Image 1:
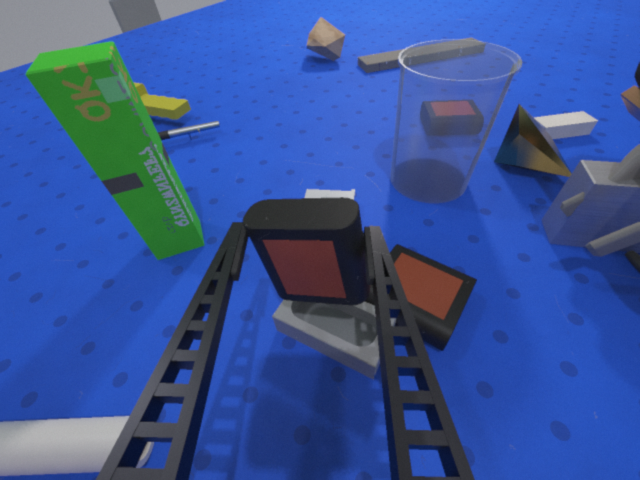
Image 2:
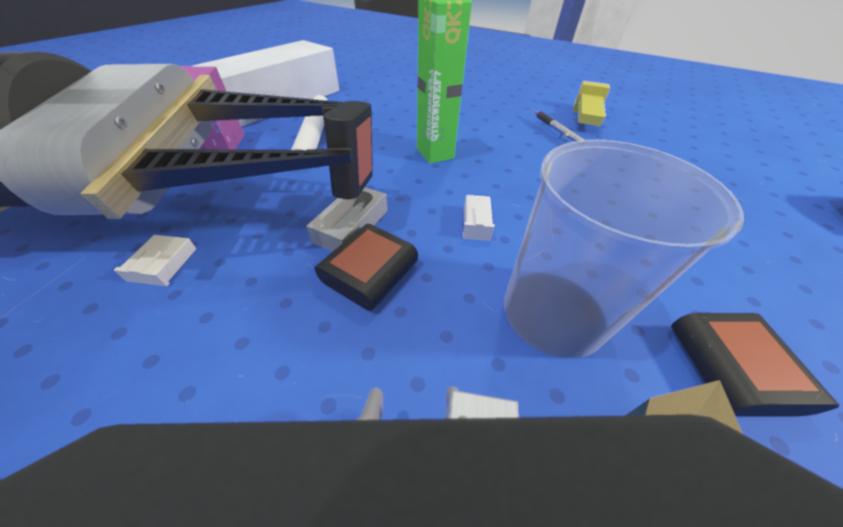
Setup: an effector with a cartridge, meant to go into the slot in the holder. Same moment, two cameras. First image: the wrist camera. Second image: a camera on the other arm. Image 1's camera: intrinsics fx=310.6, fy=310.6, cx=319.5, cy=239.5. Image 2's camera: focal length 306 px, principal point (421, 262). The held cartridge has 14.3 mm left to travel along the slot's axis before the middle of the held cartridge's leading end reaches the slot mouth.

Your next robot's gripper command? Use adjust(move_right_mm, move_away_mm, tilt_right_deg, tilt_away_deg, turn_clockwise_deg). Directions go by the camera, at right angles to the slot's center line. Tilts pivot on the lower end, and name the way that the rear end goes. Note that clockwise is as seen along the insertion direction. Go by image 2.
adjust(-5.4, -2.9, -5, -7, 16)
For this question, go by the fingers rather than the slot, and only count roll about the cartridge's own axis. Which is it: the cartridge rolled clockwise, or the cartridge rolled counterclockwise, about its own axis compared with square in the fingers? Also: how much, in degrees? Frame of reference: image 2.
clockwise, 11.5 degrees
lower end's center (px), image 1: (322, 287)
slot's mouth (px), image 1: (333, 315)
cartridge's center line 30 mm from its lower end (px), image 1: (305, 233)
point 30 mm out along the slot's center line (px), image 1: (331, 273)
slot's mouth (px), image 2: (348, 208)
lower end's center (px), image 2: (353, 184)
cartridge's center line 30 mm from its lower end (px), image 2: (350, 129)
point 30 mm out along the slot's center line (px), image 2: (339, 162)
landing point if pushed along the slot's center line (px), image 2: (356, 204)
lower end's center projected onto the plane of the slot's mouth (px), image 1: (324, 306)
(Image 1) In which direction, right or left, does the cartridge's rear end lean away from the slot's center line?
left
